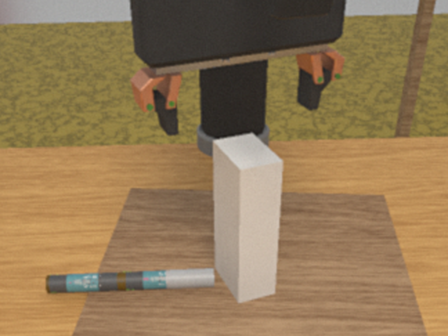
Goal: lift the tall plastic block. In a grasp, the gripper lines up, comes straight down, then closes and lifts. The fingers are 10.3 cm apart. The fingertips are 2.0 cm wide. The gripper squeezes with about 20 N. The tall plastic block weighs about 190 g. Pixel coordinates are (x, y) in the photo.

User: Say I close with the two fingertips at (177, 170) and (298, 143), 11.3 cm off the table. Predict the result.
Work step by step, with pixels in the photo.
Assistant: Way in: clear.
The fingers overlap it by 1.0 cm from their tips.
Width at the pads: 3.3 cm
Once gripped, the pads press on it head-on.
Weight: about 190 g
Center of mass: (245, 220), 1.1 cm horizontally from the middle of where it's gripped
The pads can hold that.
Answer: It's held firmly, and lifts cleanly.
